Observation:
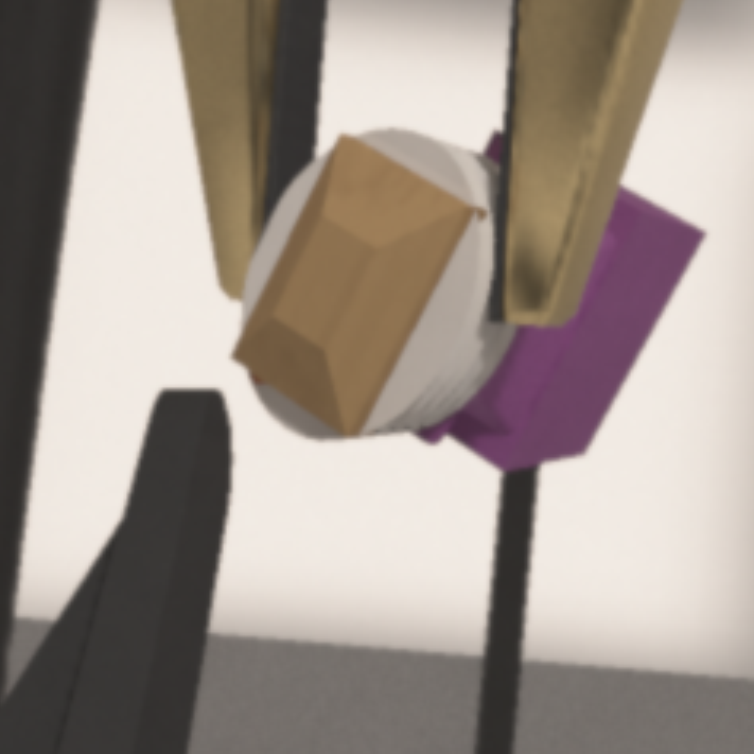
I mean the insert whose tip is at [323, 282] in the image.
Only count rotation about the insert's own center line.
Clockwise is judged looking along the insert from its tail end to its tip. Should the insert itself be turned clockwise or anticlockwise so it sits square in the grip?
clockwise

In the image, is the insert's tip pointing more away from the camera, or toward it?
toward

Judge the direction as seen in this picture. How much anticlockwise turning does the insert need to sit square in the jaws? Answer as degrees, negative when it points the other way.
+25

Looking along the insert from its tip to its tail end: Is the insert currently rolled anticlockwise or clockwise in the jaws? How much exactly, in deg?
clockwise, 25°
